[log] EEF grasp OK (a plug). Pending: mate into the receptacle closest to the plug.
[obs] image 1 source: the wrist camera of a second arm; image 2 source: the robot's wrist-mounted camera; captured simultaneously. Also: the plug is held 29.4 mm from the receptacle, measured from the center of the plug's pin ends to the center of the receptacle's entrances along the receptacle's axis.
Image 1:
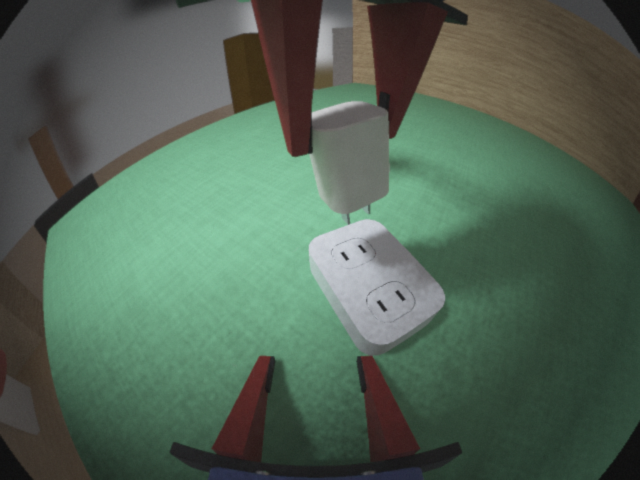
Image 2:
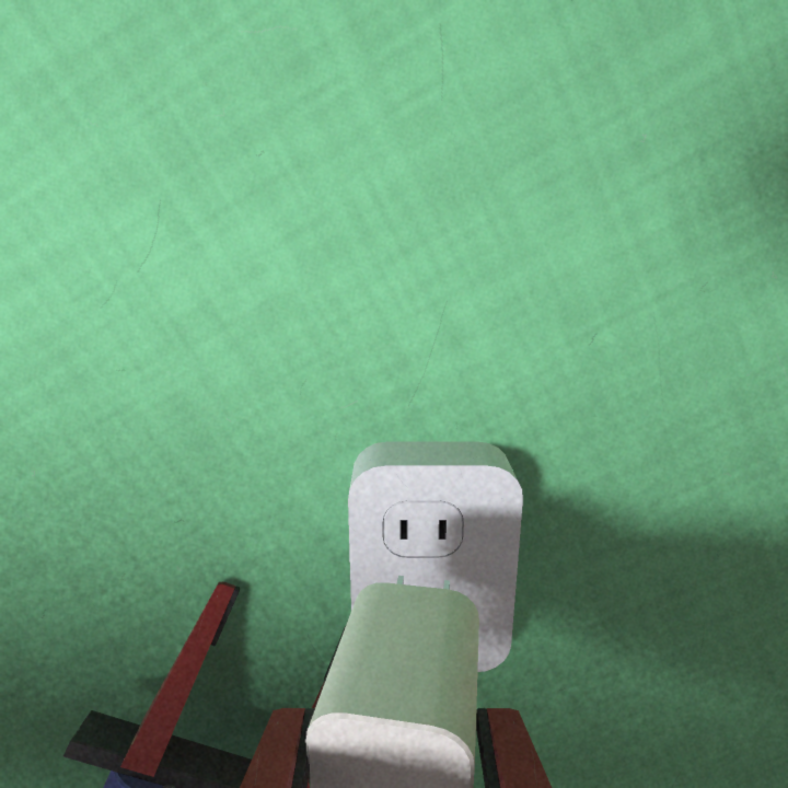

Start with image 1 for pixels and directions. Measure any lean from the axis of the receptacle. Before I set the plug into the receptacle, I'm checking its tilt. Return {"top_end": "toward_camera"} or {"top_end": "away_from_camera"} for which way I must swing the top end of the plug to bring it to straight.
{"top_end": "away_from_camera"}
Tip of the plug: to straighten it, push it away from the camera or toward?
Toward
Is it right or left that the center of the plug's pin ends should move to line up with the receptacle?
right
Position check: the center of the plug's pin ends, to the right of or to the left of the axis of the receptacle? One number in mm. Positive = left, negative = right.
1
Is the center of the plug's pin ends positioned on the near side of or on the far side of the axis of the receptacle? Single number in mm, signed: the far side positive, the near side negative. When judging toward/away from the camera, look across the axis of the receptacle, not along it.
-1
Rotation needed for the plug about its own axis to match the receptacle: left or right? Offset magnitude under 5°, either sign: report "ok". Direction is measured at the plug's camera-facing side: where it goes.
ok
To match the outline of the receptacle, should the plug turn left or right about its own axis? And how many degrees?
0°
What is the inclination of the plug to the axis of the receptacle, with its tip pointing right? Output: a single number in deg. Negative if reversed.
8
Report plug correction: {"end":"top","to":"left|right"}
{"end":"top","to":"right"}
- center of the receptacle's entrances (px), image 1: (353, 252)
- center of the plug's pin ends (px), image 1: (356, 216)
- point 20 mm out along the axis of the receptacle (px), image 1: (356, 228)
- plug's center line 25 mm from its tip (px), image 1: (352, 177)
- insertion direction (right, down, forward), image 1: [0.04, 0.71, 0.71]
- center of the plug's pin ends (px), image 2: (424, 586)
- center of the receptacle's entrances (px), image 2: (423, 529)
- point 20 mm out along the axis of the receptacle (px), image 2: (426, 566)
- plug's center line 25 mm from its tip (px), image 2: (411, 652)
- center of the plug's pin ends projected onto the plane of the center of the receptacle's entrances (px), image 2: (419, 530)
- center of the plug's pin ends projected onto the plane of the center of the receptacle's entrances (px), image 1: (352, 253)
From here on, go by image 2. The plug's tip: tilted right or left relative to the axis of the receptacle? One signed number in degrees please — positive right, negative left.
9
